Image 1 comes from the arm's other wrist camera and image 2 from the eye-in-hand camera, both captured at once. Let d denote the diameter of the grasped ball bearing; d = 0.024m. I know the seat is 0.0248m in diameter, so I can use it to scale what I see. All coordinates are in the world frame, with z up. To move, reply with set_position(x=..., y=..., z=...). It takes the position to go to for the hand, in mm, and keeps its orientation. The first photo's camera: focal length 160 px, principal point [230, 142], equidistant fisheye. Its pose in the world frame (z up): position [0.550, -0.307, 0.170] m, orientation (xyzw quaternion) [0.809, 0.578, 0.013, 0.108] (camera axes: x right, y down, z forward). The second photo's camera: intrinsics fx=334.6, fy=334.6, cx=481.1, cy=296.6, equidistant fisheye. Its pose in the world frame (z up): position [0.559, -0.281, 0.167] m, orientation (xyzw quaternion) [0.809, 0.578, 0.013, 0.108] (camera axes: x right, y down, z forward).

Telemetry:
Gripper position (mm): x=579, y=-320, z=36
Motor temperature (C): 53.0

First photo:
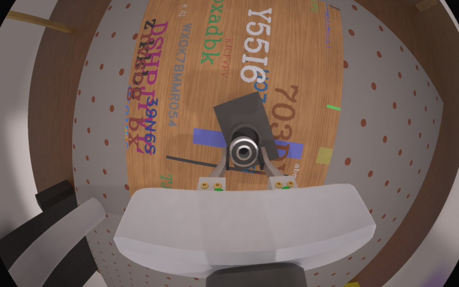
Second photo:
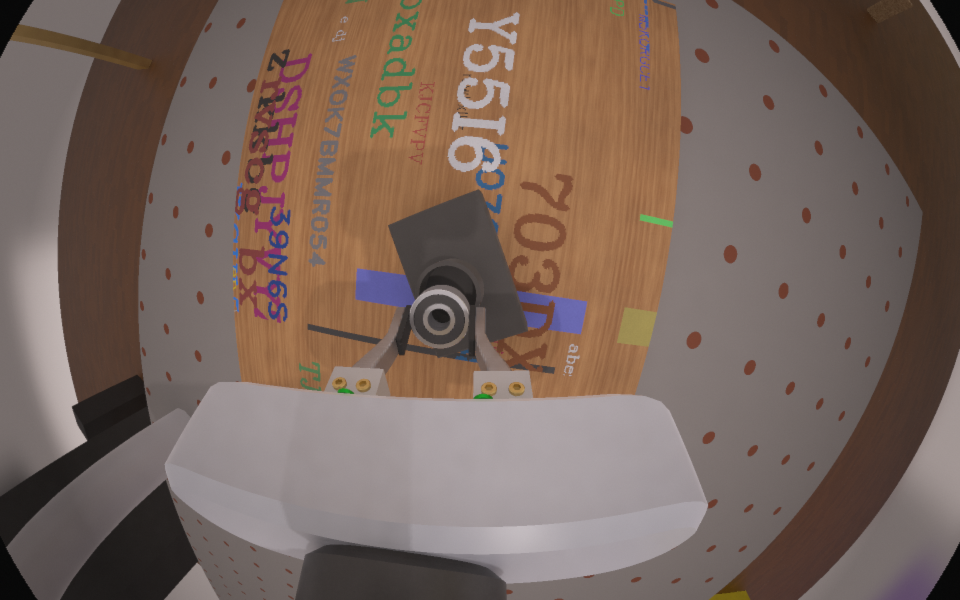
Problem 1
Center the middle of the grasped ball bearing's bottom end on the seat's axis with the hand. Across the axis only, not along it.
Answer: set_position(x=573, y=-316, z=36)

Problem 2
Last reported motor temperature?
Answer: 53.0 C

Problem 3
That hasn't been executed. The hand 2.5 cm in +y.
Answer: set_position(x=579, y=-295, z=36)
